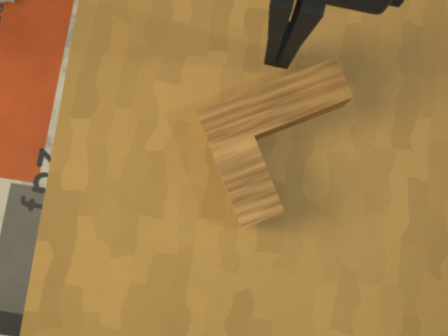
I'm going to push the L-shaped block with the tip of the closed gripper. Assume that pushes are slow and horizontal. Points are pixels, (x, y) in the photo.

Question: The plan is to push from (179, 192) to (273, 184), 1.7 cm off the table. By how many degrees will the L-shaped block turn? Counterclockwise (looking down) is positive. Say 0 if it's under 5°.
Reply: 31

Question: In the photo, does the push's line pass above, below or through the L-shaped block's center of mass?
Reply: Below it

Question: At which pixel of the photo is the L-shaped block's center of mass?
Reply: (264, 134)

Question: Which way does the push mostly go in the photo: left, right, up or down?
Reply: right
